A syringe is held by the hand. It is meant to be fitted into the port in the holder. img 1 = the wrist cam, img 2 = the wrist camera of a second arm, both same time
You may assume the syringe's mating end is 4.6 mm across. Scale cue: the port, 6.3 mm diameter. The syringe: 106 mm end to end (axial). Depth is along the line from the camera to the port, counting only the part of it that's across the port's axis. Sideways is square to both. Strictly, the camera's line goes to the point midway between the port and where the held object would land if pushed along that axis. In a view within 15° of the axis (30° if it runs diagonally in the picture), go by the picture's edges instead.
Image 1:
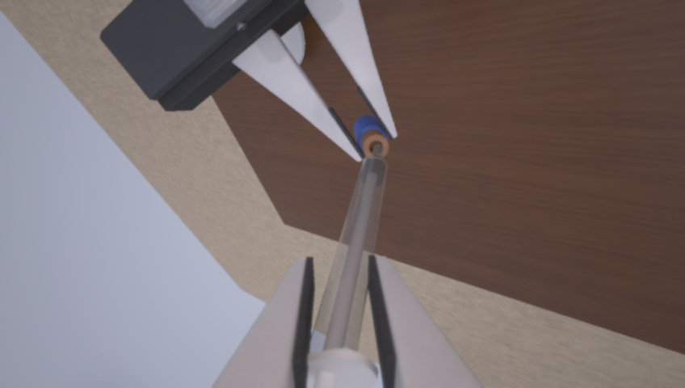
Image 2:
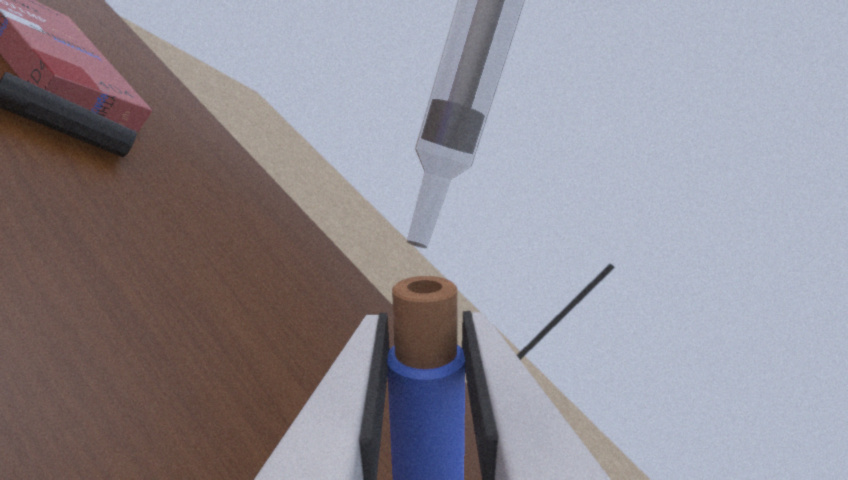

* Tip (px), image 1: (378, 147)
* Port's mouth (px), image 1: (376, 147)
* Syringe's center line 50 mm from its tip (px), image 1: (360, 227)
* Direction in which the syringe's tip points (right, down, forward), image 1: [0.19, -0.57, 0.80]
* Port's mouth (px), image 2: (424, 286)
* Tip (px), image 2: (417, 244)
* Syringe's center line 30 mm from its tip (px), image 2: (473, 59)
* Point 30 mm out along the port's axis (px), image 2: (421, 107)
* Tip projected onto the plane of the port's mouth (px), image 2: (418, 290)
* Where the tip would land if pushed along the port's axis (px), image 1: (376, 143)

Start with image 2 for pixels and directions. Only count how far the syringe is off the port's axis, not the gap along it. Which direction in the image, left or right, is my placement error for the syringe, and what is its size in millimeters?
Left, 1.2 mm

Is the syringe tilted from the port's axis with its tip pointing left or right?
Left

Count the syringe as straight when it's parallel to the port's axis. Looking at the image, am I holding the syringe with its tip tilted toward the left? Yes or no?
Yes

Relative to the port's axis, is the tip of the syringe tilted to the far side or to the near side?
Near side

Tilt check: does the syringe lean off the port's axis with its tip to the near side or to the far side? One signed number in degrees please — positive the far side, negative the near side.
-3

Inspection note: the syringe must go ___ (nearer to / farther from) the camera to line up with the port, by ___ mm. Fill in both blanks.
Farther from, 1.6 mm

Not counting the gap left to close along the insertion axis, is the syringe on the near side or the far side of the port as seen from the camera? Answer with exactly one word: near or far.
near
